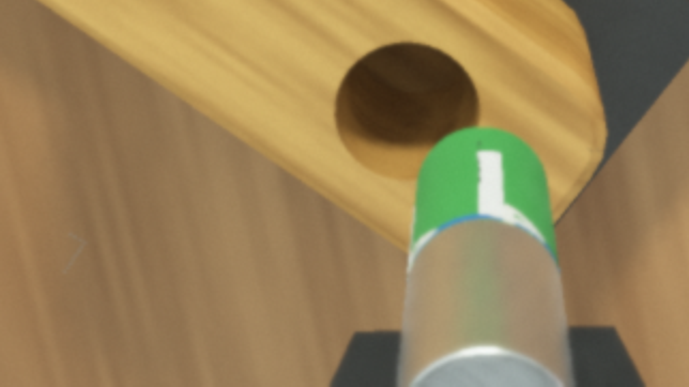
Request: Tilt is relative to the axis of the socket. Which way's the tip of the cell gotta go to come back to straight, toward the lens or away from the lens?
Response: Toward
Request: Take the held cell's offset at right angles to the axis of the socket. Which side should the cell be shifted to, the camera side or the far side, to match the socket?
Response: The camera side, 4.3 mm.
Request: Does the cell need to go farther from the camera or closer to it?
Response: Closer to the camera, by 4.3 mm.
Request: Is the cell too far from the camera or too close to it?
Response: Too far from the camera, by 4.3 mm.
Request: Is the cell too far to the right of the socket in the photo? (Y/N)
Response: Y
